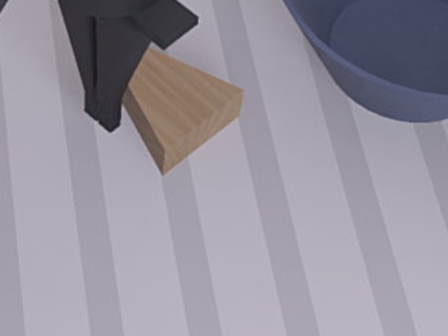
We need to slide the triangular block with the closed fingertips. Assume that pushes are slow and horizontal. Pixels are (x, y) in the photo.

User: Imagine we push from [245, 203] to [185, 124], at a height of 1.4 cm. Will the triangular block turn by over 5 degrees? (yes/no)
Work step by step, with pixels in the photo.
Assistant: In the photo, it goes mostly up.
The center of mass is at [164, 99].
The push's line passes through the center of mass.
Pushing up, through the center of mass, slides it with almost no turn.
Answer: no
